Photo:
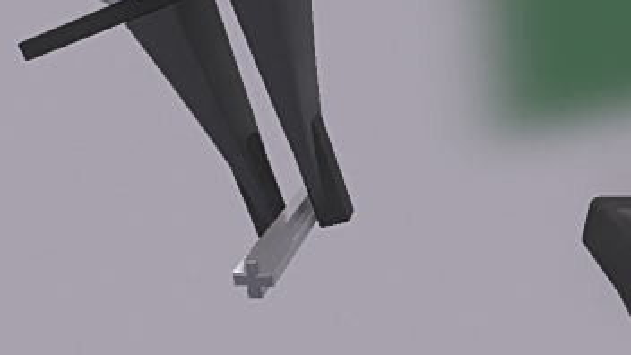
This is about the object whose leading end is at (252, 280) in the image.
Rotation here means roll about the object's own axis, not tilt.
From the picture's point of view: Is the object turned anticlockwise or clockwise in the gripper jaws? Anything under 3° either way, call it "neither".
Clockwise
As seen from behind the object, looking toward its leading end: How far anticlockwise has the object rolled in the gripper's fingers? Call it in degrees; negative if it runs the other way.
+14
